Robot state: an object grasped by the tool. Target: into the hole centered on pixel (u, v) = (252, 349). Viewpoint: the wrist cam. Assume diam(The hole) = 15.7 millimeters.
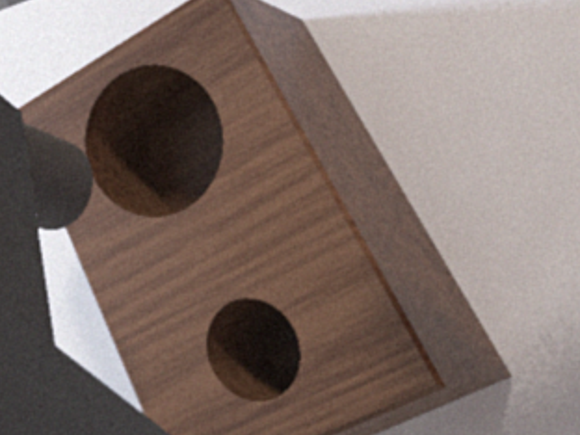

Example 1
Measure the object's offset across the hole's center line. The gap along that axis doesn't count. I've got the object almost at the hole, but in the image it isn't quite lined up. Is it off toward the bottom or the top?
top

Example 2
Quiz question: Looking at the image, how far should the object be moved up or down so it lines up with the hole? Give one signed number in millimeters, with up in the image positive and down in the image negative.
-22.9 mm

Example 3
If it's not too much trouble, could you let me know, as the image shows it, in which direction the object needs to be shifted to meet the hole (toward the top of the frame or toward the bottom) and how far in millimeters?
Toward the bottom of the frame, 22.9 mm

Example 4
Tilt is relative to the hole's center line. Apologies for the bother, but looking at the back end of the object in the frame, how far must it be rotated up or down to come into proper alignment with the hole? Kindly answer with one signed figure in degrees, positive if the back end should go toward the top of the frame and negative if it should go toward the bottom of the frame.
-7°

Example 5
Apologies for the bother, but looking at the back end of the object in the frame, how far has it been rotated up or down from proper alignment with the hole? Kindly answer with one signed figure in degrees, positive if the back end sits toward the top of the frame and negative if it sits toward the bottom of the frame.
+7°

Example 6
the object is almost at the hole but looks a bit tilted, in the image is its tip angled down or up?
its tip is angled down.

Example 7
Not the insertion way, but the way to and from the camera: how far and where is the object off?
16.7 mm too far from the camera
